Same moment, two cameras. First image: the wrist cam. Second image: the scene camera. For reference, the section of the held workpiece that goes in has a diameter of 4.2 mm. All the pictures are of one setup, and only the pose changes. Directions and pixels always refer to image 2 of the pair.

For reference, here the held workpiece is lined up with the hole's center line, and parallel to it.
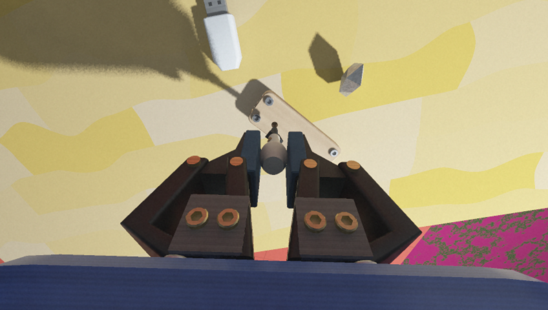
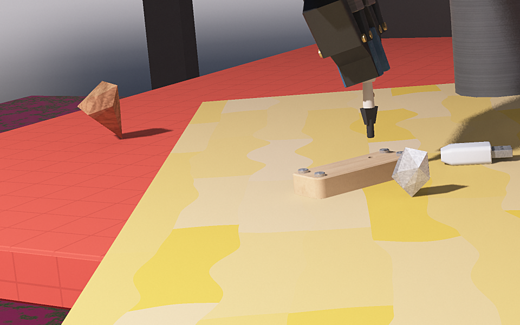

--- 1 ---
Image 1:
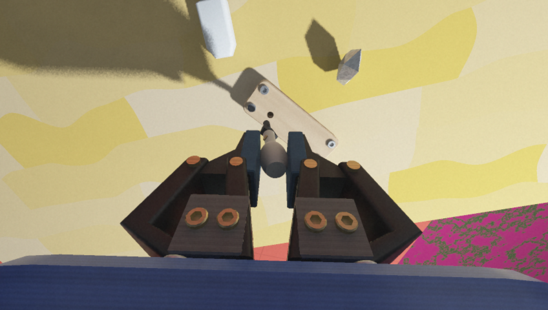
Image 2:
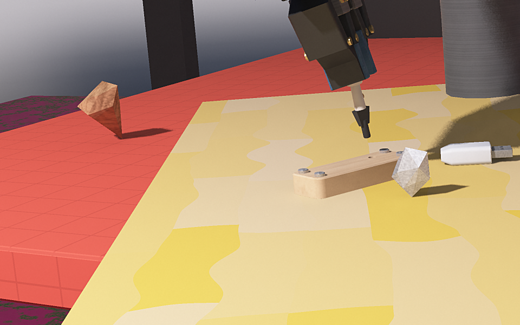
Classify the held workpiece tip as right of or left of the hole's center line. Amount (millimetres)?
2.0 mm left
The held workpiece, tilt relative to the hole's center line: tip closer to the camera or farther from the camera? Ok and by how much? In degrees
5.6° farther

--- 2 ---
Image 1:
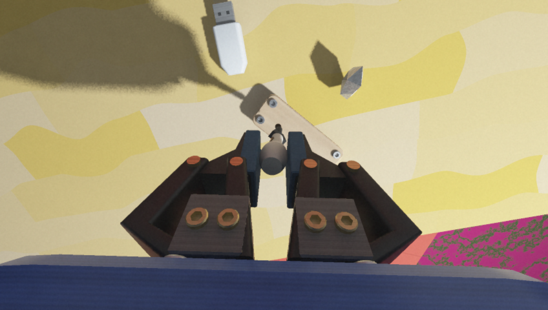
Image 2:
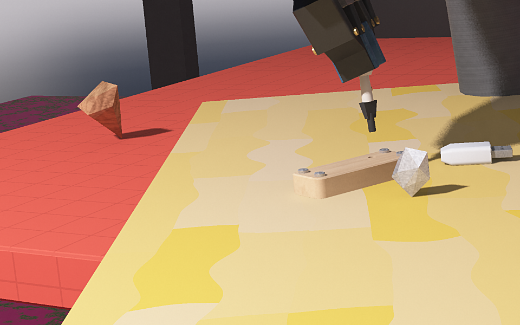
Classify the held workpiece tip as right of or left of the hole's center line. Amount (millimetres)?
1.2 mm right
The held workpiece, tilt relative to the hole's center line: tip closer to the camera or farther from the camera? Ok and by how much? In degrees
5.5° closer
